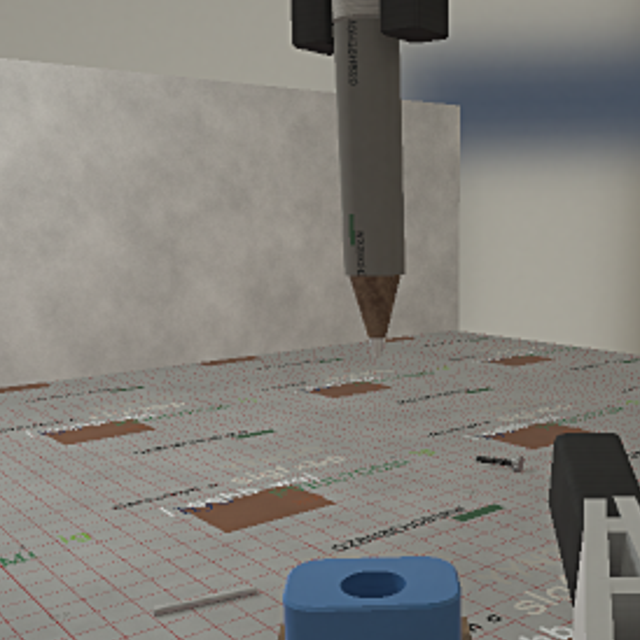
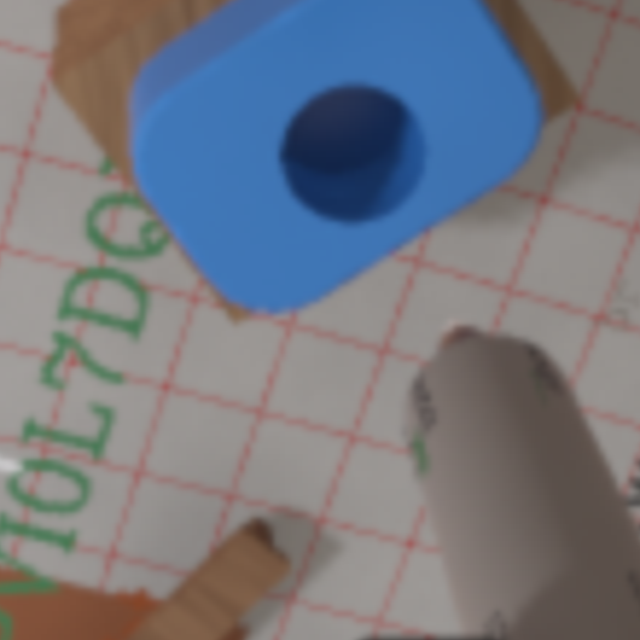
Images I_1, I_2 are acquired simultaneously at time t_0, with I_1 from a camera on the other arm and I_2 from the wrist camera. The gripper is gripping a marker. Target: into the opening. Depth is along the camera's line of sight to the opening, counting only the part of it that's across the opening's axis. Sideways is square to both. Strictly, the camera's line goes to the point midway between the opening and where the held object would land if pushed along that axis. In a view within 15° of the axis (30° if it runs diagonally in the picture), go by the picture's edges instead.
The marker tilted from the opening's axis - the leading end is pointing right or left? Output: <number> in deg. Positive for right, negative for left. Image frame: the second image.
1
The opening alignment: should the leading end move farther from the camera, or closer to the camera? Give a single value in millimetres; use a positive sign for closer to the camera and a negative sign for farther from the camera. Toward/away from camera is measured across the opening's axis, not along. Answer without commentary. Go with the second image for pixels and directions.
-0.5
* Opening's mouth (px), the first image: (373, 584)
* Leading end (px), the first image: (377, 357)
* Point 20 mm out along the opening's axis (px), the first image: (371, 518)
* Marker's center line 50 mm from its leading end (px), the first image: (370, 155)
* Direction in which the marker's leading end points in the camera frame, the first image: [0.02, 0.96, 0.29]
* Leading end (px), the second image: (454, 326)
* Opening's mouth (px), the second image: (353, 154)
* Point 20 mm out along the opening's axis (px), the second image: (373, 202)
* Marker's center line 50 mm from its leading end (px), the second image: (545, 563)
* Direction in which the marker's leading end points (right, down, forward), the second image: [0.01, -0.54, 0.84]
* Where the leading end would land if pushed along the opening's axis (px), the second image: (373, 142)
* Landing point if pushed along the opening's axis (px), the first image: (383, 584)
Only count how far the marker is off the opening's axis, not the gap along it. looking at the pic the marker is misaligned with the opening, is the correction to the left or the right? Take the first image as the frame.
to the left
